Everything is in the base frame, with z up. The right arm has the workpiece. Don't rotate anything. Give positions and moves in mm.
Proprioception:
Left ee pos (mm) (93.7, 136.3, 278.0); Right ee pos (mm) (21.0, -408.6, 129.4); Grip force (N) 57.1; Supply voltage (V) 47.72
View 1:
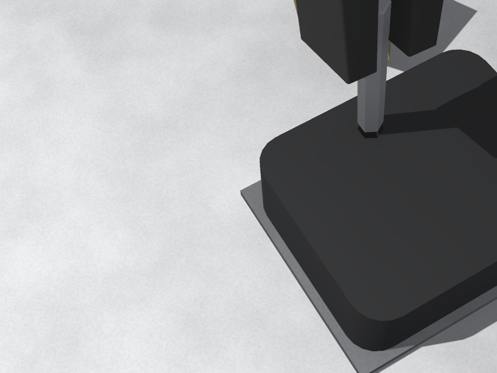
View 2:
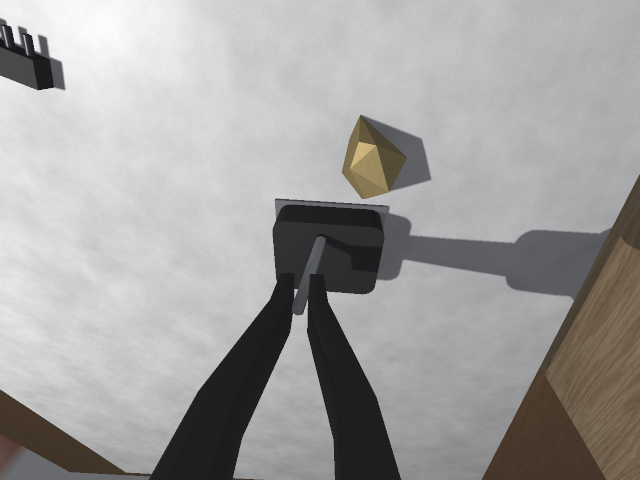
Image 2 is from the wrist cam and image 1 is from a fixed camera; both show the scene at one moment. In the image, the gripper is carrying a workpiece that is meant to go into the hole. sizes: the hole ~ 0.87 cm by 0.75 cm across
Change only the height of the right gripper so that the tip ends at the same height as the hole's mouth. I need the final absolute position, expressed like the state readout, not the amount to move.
(21.0, -408.6, 126.7)
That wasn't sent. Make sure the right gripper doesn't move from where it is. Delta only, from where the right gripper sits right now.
(0.0, 0.0, 0.0)
